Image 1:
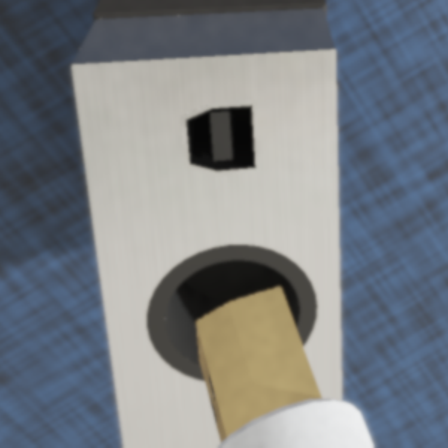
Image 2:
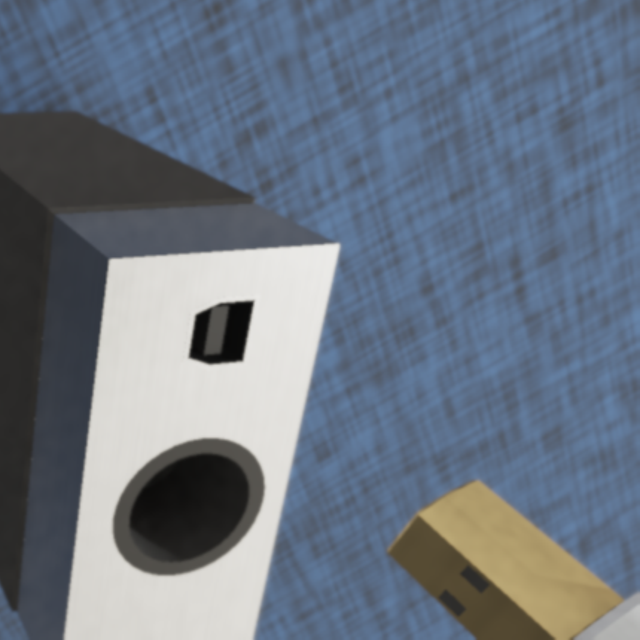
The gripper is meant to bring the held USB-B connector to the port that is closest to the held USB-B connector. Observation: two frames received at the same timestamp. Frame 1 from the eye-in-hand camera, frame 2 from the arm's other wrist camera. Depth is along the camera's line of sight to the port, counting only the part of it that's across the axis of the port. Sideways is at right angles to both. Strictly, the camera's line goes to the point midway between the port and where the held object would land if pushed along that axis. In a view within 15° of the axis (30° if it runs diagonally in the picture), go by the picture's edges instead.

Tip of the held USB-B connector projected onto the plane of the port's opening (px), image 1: (241, 165)
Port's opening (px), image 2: (220, 333)
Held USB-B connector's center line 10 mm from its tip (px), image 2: (543, 623)
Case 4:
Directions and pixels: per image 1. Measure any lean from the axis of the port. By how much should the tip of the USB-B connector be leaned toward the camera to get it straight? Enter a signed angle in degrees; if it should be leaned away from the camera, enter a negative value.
-15°
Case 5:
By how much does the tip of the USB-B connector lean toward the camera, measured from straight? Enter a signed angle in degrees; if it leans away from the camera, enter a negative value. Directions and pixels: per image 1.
15°
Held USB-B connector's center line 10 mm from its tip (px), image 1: (272, 431)
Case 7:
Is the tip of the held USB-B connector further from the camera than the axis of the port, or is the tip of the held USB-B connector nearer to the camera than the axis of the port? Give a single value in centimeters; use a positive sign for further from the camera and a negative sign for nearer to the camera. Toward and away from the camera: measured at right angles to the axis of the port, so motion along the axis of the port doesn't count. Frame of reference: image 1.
0.35
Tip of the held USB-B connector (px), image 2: (426, 518)
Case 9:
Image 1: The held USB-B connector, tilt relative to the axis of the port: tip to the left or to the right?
Left
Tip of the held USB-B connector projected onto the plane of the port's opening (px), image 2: (231, 359)
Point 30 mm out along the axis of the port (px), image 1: (210, 307)
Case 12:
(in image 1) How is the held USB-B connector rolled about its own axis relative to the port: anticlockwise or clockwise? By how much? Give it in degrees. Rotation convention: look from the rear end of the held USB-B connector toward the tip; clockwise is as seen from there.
0 deg
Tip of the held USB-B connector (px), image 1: (239, 325)
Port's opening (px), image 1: (221, 139)
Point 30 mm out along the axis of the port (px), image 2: (433, 500)
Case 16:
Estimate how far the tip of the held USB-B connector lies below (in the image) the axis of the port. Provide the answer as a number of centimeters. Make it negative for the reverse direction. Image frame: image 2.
0.16
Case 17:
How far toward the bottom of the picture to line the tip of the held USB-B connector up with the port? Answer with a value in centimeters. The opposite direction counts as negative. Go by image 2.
-0.16
